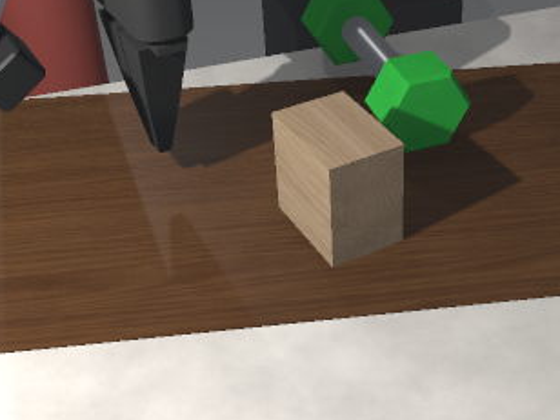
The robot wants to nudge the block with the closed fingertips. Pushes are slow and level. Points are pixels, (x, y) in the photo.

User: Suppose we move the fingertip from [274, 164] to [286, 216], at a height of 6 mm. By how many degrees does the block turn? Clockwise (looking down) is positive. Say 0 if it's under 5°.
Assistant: -31
